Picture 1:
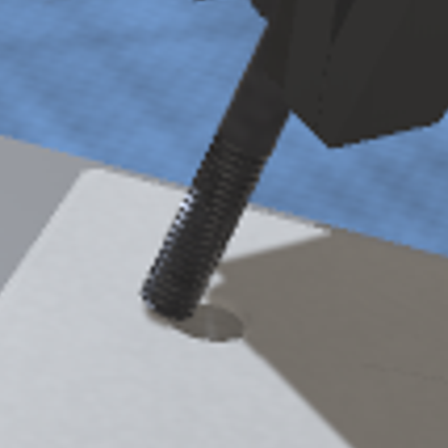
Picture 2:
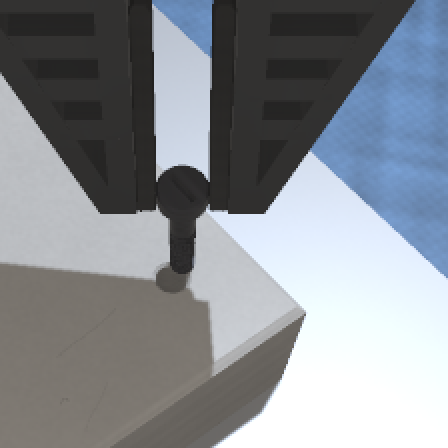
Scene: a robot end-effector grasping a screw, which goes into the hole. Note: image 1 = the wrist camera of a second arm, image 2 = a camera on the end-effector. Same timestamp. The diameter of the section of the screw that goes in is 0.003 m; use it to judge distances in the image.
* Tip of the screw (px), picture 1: (166, 303)
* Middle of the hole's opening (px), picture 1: (208, 317)
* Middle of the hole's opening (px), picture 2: (171, 277)
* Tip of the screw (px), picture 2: (182, 263)
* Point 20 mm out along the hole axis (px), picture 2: (195, 168)
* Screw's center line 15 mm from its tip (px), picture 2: (182, 205)
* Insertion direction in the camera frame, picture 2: [-0.13, 0.55, 0.83]
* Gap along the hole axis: 0.5 mm
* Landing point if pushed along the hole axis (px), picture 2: (181, 265)
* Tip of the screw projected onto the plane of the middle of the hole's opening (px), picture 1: (165, 311)
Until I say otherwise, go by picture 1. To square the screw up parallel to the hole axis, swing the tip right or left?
Right
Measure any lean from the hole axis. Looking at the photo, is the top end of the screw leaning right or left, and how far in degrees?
Right, 14°
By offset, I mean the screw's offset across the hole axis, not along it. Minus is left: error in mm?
-2.2 mm
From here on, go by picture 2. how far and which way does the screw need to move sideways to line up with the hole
0.8 mm left
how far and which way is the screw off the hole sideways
0.8 mm right
